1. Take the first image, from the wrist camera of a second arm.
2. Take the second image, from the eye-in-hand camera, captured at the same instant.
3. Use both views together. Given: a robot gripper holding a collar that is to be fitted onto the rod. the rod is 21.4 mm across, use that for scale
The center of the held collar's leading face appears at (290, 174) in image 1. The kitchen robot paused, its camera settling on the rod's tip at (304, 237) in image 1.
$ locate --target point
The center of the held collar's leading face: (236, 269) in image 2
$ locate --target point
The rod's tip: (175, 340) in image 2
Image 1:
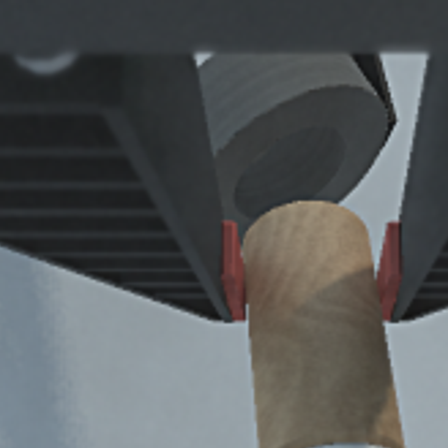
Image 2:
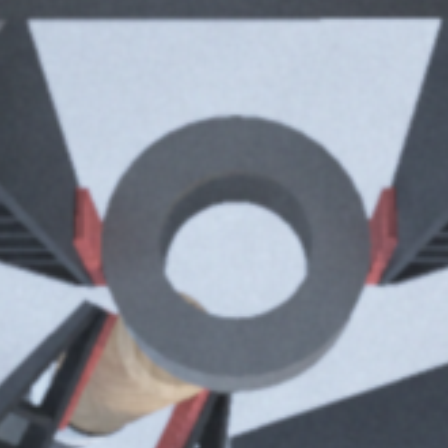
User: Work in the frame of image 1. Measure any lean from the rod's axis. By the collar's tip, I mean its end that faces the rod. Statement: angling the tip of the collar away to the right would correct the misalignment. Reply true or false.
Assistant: false
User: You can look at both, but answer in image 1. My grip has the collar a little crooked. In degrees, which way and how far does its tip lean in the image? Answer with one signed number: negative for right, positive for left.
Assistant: -23°
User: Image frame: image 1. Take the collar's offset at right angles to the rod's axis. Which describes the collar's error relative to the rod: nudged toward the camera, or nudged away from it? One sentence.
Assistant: It's nudged away from the camera.
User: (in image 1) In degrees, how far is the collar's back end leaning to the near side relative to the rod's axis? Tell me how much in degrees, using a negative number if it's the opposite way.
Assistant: +13
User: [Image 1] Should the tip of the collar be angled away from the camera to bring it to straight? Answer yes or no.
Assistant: no
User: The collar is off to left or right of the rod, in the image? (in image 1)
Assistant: Left
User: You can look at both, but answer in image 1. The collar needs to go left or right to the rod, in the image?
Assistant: Right
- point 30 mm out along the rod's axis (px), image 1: (289, 117)
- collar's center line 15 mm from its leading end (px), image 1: (252, 117)
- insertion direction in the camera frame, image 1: [0.10, 0.85, -0.53]
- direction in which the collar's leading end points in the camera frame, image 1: [0.49, 0.81, -0.31]
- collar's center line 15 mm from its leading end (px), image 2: (235, 243)
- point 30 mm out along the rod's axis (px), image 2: (246, 298)
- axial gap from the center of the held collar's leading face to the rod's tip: 22.9 mm
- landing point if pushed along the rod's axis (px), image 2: (183, 304)
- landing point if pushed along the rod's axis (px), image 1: (301, 267)
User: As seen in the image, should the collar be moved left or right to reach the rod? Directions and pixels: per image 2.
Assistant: Left
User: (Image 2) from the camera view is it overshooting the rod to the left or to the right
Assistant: to the right
